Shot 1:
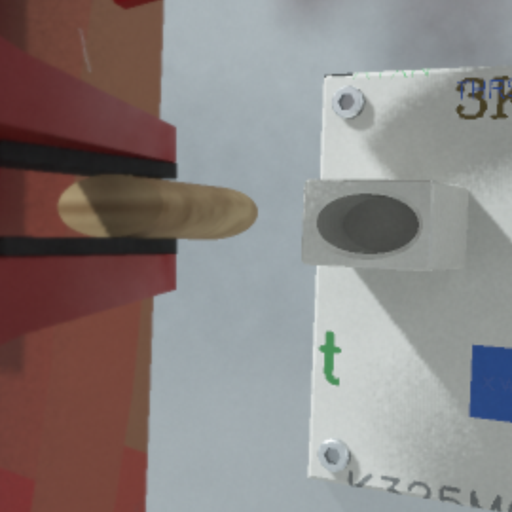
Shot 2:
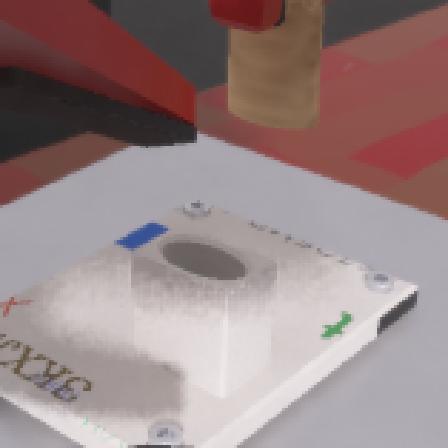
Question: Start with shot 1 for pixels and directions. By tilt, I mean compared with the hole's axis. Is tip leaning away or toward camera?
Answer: away
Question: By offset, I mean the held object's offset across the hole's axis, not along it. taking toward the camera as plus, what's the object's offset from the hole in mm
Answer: -12.6 mm
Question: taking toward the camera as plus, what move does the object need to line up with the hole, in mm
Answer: +12.6 mm
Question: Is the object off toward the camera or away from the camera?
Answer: away from the camera
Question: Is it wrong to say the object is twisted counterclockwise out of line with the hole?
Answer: No
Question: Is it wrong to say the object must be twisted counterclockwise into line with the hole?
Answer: Yes
